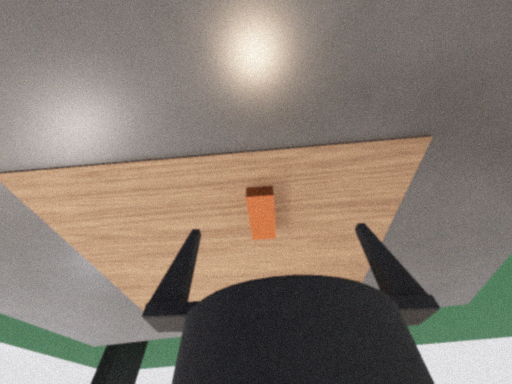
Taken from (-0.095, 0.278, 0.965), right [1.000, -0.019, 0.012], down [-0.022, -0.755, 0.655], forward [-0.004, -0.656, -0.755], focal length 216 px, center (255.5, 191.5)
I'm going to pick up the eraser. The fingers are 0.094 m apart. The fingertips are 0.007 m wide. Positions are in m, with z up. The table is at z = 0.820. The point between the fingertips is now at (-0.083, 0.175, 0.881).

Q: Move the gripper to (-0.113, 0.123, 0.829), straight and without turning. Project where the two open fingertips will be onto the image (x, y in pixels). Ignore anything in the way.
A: (189, 223) and (288, 219)

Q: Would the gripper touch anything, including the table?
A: No

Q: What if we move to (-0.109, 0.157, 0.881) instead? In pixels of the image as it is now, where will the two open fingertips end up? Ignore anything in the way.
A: (166, 248) and (308, 244)

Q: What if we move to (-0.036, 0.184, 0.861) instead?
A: (275, 196) and (421, 191)
